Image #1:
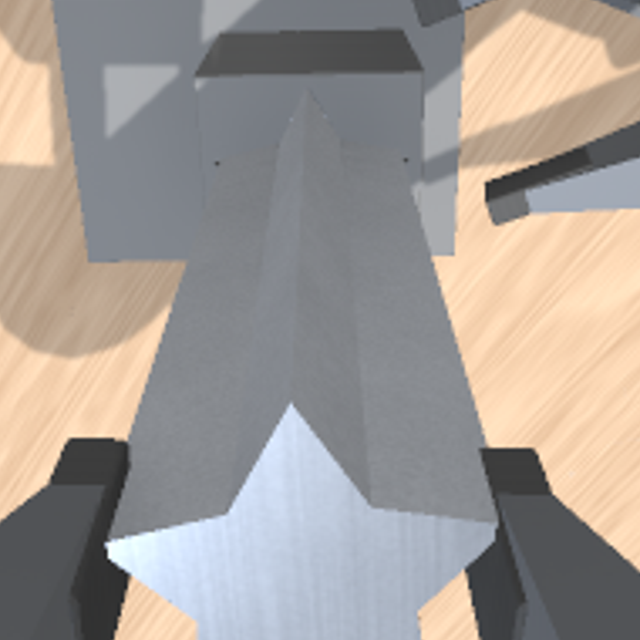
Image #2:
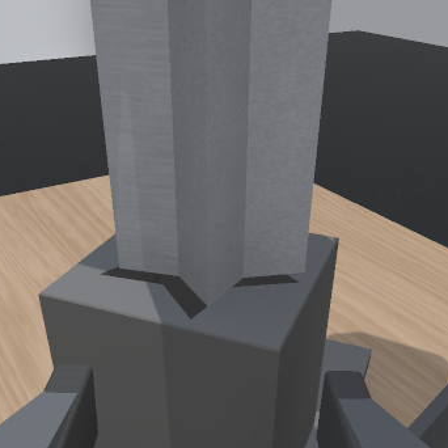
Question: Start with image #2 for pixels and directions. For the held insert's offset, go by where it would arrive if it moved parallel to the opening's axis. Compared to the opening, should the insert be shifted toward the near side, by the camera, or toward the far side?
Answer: Toward the far side, 1 mm.

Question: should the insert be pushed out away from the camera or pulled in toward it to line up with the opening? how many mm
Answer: pushed out away from the camera, 1 mm

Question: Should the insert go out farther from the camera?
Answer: Yes

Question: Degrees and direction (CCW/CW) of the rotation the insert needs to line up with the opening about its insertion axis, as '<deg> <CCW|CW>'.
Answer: 2 CW

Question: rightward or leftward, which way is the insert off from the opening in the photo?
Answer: rightward

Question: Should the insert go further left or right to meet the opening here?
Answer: left
